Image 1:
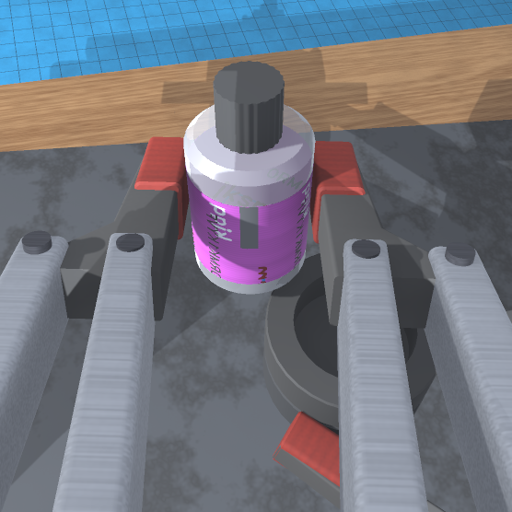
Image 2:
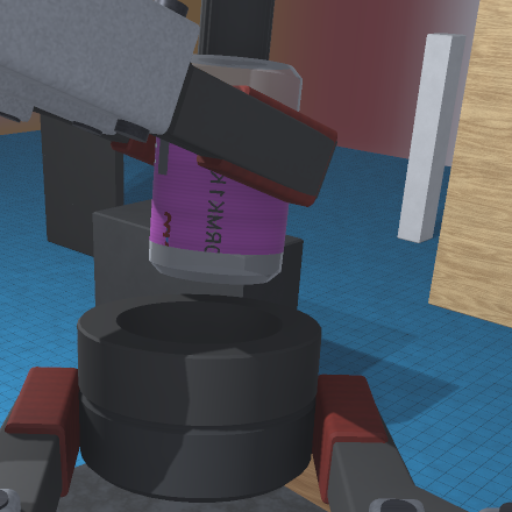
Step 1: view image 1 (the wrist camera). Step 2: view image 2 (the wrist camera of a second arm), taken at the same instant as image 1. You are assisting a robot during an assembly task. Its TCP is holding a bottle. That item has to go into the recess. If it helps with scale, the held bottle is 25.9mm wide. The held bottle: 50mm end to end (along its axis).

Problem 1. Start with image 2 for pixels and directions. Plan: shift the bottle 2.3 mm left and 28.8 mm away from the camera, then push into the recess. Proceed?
Not yet. That move goes the wrong way. Tilt the bottle's rear end 3° left and 3° toward the camera, pivoting on its leading end. Shift the bottle 2.3 mm left and 28.8 mm toward the camera. Then push it straight in.
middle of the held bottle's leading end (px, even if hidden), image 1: (250, 253)
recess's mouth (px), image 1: (355, 322)
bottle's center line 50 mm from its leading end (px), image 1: (248, 83)
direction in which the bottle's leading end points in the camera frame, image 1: [0.01, 0.69, 0.72]
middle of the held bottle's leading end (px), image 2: (214, 274)
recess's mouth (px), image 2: (199, 320)
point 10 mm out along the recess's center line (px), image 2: (201, 259)
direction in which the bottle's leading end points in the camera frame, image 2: [-0.08, 0.95, 0.31]
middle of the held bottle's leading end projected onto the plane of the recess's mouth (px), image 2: (213, 284)
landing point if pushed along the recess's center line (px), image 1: (250, 258)
